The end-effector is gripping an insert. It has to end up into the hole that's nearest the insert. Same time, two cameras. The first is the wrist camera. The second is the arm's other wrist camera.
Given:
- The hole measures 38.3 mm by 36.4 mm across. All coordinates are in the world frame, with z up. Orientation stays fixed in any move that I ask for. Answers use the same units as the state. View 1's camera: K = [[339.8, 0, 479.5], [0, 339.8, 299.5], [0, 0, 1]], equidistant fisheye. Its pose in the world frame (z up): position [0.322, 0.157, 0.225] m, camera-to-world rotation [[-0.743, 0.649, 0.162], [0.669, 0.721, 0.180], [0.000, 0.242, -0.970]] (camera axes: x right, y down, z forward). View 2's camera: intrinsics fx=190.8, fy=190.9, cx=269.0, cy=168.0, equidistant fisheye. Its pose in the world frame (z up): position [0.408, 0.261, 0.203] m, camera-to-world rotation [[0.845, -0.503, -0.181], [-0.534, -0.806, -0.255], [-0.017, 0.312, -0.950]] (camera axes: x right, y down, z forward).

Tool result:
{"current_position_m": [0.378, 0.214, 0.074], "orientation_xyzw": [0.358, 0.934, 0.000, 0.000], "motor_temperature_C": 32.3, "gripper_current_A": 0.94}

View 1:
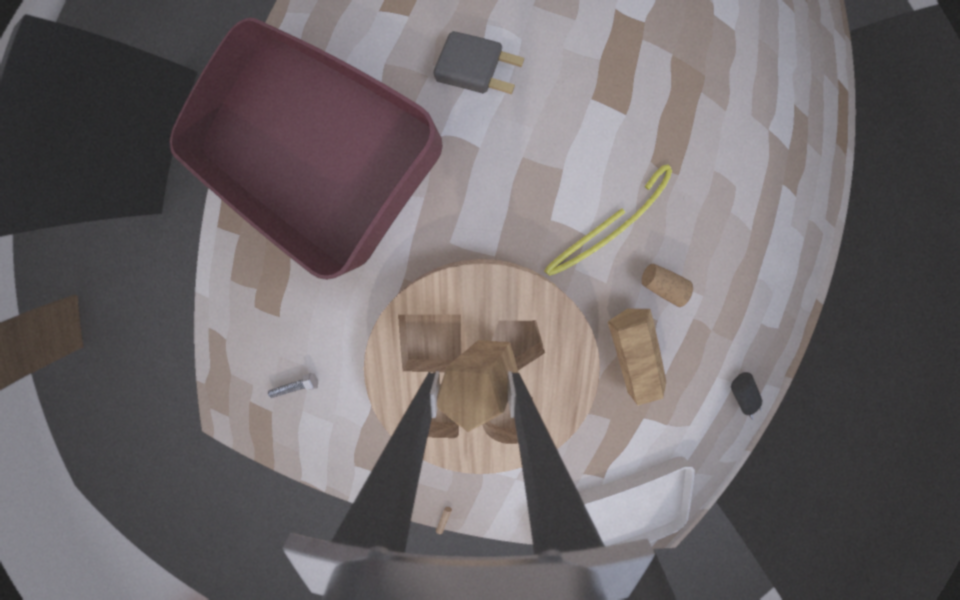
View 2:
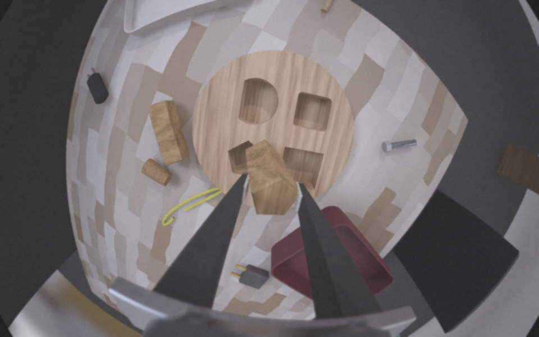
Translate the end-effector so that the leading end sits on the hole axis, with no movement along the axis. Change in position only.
[-0.017, 0.004, 0.000]
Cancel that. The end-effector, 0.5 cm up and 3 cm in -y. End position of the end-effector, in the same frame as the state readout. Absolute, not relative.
[0.378, 0.184, 0.079]
